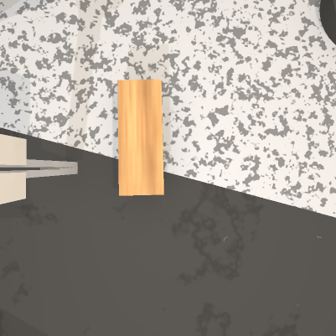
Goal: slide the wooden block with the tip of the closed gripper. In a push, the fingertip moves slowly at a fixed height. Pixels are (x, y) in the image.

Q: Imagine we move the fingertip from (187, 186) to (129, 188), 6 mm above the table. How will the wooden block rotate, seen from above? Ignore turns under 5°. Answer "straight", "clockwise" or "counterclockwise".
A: clockwise
